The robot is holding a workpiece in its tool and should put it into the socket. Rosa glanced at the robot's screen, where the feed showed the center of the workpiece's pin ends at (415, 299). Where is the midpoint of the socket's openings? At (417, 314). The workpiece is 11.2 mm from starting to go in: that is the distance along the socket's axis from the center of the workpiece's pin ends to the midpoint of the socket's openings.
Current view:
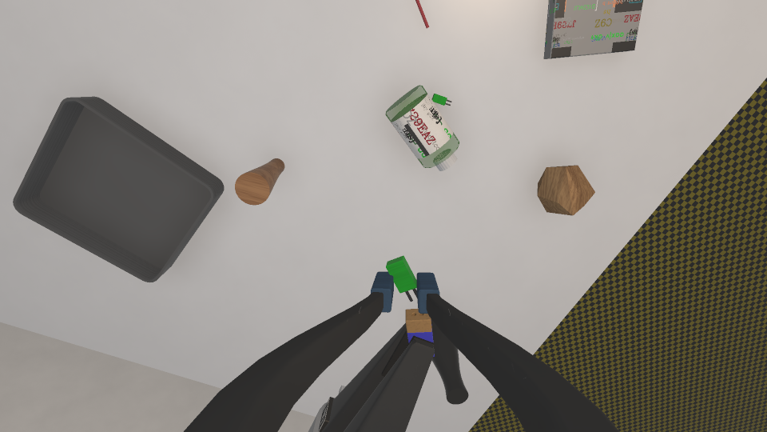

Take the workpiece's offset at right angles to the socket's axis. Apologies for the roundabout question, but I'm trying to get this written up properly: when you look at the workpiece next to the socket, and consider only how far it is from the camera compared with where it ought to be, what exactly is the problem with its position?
It's too close to the camera

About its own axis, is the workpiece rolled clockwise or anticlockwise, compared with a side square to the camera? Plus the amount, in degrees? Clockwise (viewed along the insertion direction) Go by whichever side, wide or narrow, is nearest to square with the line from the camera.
Hard to tell from this view: somewhere between 30° clockwise and 1° anticlockwise. A closer look or another angle would help.

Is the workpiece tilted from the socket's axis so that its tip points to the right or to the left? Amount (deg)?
19° right

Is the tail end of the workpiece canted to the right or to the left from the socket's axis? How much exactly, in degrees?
19° left

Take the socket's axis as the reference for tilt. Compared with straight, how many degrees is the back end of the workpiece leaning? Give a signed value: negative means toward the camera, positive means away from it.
+9°

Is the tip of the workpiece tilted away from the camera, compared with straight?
No

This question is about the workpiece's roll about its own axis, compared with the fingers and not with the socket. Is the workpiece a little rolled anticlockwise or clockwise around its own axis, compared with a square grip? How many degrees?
Unclear from this view: probably between 30° clockwise and 1° anticlockwise. A closer look or another angle would help.

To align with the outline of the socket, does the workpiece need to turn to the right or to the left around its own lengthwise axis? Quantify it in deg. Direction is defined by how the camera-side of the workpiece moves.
Can't tell exactly from this view: somewhere between 24° left and 7° right. A closer look or another angle would help.
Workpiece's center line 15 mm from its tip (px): (400, 271)
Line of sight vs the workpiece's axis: 60°
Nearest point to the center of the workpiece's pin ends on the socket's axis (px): (415, 295)
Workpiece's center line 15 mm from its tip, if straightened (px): (411, 271)
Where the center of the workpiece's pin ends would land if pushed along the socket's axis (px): (417, 318)
